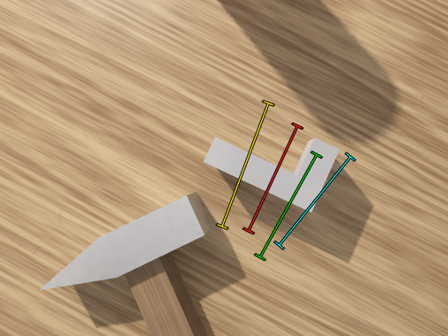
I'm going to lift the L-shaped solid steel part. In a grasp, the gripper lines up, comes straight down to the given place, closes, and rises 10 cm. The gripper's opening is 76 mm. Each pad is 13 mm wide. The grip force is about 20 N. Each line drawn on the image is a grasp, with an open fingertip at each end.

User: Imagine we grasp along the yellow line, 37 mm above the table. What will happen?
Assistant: The fingers miss it, and close on air.
